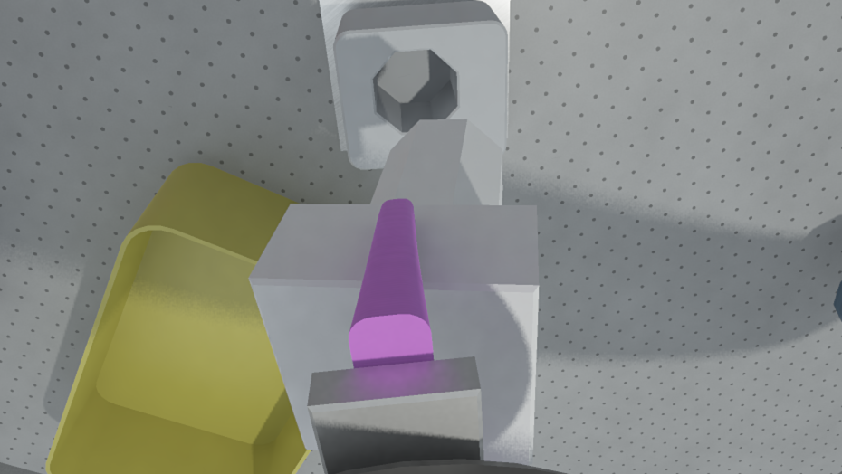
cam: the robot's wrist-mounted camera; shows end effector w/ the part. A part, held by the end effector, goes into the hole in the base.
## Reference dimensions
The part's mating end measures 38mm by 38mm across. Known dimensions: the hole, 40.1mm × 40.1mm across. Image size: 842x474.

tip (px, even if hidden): (447, 168)
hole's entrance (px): (416, 93)
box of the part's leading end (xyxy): [395, 121, 499, 210]
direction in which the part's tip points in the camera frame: [0.13, -0.59, 0.80]
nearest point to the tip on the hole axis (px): (426, 179)
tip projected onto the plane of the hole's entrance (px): (431, 84)
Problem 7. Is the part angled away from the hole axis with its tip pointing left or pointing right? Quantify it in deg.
11° right
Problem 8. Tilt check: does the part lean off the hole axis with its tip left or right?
right
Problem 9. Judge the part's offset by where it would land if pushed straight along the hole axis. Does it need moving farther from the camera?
Yes.
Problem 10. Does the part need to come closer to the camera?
No.
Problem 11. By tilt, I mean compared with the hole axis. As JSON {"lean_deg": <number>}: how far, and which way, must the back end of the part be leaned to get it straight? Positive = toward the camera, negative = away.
{"lean_deg": 3}
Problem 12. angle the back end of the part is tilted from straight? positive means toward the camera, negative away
-3°
